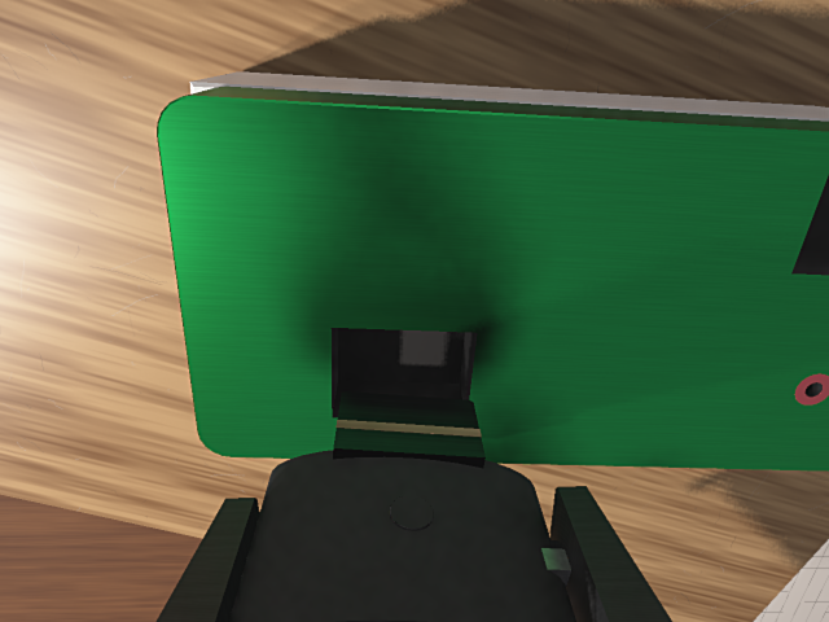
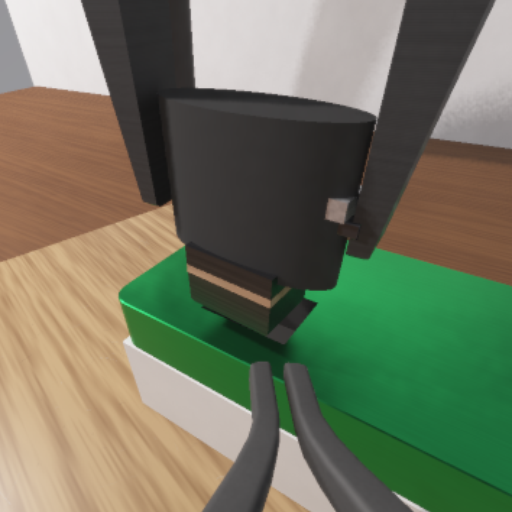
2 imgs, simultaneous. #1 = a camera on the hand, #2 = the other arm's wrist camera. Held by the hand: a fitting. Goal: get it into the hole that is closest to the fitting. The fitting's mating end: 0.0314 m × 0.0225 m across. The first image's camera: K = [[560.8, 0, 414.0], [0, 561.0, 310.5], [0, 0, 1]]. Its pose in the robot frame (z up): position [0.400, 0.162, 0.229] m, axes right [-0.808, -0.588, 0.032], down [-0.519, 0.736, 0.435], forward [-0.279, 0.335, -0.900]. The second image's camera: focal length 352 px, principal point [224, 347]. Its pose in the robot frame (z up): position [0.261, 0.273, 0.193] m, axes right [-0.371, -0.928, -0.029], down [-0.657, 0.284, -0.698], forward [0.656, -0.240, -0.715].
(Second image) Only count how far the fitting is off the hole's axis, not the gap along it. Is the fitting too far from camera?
No
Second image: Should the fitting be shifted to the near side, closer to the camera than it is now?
No
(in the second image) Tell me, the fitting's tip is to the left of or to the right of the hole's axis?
Left
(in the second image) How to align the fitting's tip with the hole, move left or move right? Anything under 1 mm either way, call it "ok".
Right
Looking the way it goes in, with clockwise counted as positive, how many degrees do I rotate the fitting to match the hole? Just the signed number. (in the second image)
-3
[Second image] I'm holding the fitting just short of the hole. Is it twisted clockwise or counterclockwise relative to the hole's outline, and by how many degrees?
Clockwise, 3 degrees.
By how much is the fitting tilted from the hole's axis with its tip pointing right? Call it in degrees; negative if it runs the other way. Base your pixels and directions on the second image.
0
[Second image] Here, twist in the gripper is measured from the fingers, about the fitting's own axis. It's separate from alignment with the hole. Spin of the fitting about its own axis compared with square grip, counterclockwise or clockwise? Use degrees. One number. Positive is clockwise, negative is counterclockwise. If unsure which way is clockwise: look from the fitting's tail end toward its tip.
7
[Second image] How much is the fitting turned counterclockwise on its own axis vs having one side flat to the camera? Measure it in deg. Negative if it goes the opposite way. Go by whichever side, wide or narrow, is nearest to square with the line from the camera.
-35
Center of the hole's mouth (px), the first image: [402, 376]
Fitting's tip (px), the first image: [403, 431]
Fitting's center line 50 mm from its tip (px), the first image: [407, 619]
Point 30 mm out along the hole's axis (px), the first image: [403, 455]
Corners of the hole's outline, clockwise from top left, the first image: [331, 327], [477, 332], [466, 421], [331, 417]
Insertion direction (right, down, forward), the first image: [-0.03, -0.43, 0.90]
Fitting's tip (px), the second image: [247, 301]
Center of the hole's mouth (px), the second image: [259, 305]
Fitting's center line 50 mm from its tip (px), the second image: [250, 138]
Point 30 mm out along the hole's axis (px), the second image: [263, 231]
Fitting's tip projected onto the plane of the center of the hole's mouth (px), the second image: [246, 320]
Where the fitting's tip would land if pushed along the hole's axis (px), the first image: [403, 409]
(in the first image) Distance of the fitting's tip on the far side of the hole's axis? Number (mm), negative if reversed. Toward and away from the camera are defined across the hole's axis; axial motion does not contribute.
10.2
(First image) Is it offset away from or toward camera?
Away
